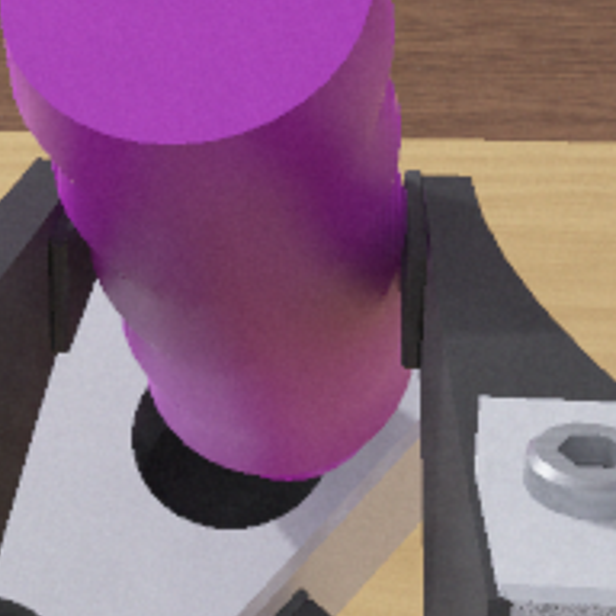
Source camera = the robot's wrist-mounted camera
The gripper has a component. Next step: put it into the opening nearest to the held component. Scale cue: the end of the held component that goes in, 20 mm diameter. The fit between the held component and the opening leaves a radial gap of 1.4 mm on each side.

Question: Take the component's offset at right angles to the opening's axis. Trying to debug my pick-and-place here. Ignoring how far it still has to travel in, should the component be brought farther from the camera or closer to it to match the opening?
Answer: Closer

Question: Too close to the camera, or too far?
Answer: Too far.

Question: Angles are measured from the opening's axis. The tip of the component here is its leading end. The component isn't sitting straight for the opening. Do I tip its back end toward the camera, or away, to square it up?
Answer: Away

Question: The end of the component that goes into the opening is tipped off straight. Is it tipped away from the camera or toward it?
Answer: away

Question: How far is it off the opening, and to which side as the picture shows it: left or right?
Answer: 7 mm to the right

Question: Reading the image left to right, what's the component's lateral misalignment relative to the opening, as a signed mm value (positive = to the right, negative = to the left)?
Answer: +7 mm

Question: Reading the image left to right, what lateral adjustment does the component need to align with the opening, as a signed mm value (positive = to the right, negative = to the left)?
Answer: -7 mm

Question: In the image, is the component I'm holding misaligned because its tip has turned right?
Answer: Yes

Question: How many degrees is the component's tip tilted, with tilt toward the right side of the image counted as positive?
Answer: 5°

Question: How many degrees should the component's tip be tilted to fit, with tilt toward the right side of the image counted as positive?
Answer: -5°
